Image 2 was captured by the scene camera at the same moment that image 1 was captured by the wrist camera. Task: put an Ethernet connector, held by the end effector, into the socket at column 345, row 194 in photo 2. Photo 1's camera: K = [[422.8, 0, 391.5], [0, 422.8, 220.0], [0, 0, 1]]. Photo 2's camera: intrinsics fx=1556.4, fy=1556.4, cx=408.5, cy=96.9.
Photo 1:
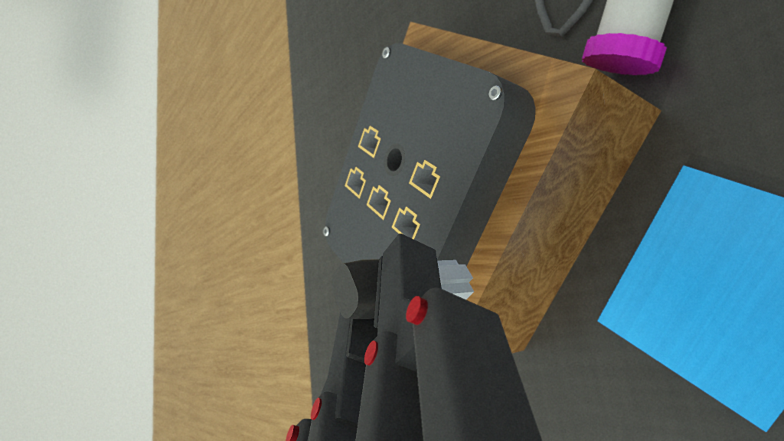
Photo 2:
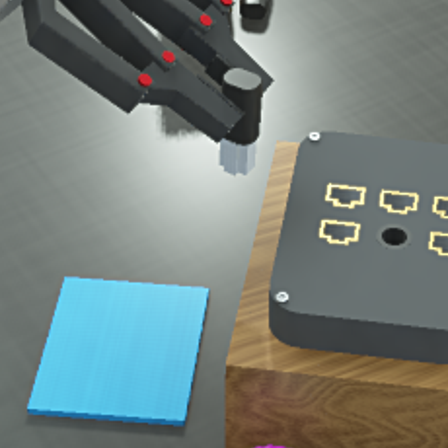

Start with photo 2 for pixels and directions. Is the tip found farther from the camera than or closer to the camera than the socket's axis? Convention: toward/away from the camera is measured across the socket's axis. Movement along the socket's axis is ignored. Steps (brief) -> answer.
Photo 2: tip at x=236, y=166, socket at x=345, y=194
Photo 1: tip at x=459, y=281, socket at x=405, y=225
Let g be the gap along the axis, d the offset away from photo 2's camera, and s the offset to the right in photo 2
s ≈ -41.2 mm
In photo 2 it looks 7.9 mm out along the axis: 0.73 g + 0.68 d + 0.03 s = 7.9
In photo 1 it looks 15.9 mm across the axis (down is positive): 0.94 d - 0.33 s = 15.9
Solving: g = 10.2 mm, d = 2.5 mm
Answer: farther
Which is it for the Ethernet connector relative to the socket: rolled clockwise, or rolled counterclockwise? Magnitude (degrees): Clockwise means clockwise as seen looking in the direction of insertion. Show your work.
Across its tip, its midline runs from x=223, y=160 to x=250, y=171
Matched to the socket, that would run from x=221, y=163 to x=252, y=168
So it's rolled about 20° clockwise
Answer: 20 deg clockwise
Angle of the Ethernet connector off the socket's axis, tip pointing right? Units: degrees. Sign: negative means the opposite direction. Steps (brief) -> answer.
Tip at x=236, y=166
30 mm back along its center line: x=241, y=102
If it were straight, that would be at x=237, y=104
The difference has a component of 3.6 px right
At about 2.78 px/mm, that's 3.6 / 2.78 = 1.3 mm
Its back end leans asin(1.3 / 30) = 2° that way, so its tip points left
Answer: -2
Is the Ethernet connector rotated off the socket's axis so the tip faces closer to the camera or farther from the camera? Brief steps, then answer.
If it were straight, the Ethernet connector would be seen about 48° from end-on
It's seen about 51° from end-on
Its back end leans 51 - 48 = 3° farther from the camera, so its tip points closer to the camera
Answer: closer
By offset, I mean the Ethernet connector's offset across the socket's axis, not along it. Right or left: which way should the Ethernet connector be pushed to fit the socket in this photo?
It should be pushed to the right.
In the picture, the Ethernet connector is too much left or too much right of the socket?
Too much left
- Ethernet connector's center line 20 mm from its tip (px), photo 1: x=408, y=285
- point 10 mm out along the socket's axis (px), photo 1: x=385, y=224
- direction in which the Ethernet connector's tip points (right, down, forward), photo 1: [0.80, 0.03, 0.60]
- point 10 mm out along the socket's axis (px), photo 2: x=347, y=174
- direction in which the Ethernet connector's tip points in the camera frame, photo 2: [-0.12, 0.80, 0.59]
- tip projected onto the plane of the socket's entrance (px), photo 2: x=236, y=186
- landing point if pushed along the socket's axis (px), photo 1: x=480, y=280
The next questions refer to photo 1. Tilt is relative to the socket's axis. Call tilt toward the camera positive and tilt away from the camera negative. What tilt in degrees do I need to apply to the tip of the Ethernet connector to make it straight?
-3°
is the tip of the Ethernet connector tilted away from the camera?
no
